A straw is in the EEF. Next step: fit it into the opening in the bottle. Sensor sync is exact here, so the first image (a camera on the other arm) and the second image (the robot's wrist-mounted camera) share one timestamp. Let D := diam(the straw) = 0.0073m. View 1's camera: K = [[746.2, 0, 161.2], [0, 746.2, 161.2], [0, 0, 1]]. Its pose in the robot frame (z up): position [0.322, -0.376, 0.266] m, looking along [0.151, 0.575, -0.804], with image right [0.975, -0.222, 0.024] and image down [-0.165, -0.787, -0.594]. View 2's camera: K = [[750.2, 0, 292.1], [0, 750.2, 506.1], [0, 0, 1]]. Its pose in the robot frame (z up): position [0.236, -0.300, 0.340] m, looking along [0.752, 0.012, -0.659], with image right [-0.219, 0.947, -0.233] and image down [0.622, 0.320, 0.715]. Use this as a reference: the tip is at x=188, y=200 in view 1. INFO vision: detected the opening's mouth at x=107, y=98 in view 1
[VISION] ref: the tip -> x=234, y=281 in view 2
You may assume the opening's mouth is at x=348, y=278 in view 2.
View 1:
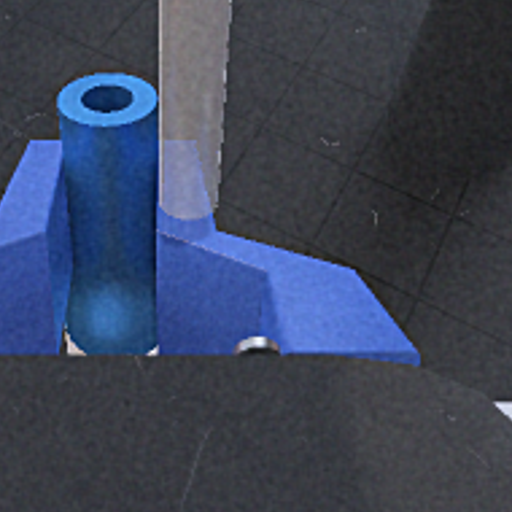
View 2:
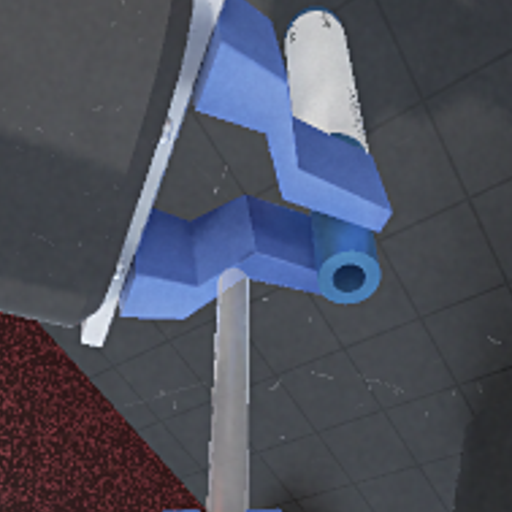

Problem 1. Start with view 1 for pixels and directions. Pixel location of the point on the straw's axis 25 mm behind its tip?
x=194, y=12
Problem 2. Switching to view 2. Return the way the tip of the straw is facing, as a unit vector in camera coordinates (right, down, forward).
[-0.03, -0.80, 0.60]
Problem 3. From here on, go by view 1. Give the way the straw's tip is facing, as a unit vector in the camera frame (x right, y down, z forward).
[-0.01, 0.80, 0.61]
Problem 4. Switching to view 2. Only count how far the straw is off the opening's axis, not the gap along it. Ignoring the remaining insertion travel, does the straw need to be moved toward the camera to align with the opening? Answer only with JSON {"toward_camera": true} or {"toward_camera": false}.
{"toward_camera": false}
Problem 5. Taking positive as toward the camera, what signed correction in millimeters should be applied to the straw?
-1.9 mm
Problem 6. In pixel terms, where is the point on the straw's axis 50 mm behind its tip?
x=229, y=442
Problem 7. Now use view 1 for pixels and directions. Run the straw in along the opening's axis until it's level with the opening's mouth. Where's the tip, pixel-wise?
x=187, y=203
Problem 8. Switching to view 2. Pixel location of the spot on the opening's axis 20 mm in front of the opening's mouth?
x=357, y=335
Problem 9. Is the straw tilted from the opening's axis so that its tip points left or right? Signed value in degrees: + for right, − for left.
1
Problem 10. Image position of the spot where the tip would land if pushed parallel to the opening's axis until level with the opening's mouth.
x=234, y=280
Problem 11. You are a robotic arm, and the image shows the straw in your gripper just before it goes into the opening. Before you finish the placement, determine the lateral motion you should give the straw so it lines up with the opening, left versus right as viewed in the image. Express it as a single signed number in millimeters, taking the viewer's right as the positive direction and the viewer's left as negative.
+26.9 mm
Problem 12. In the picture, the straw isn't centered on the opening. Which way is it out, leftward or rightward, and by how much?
Leftward, 26.9 mm
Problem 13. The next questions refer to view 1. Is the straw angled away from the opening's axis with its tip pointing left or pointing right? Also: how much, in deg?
0°
